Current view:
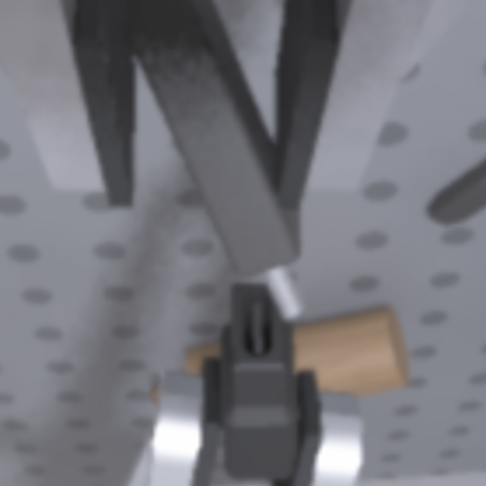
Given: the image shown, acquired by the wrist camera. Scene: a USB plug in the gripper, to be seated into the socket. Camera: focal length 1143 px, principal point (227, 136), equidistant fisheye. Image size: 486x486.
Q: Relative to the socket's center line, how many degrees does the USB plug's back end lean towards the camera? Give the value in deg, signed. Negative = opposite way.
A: -18

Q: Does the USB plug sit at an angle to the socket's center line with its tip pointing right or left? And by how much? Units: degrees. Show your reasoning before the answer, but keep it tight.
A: Tip at (293, 295)
30 mm back along its center line: (184, 47)
If it were straight, that would be at (297, 84)
The difference has a component of 116.0 px left
At about 11.06 px/mm, that's 116.0 / 11.06 = 10.5 mm
Its back end leans asin(10.5 / 30) = 20° that way, so its tip points right
=> 20° right

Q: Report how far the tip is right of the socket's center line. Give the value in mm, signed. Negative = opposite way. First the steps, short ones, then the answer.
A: Tip at (293, 295), socket at (257, 322)
Gap along the axis ≈ 3.4 mm
Pushed straight in, it lands at (293, 314)
Its miss has a component of 35.8 px right
Scale that way ≈ 9.29 px/mm
Offset = 35.8 / 9.29 = 3.9 mm
=> 3.9

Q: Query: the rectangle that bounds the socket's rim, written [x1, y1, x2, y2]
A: [242, 290, 272, 356]

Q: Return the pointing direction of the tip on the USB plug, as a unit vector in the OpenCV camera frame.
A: [0.37, 0.84, 0.40]

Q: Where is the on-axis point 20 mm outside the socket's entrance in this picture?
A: (255, 198)

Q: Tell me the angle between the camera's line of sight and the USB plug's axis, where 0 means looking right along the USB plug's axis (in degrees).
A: 58
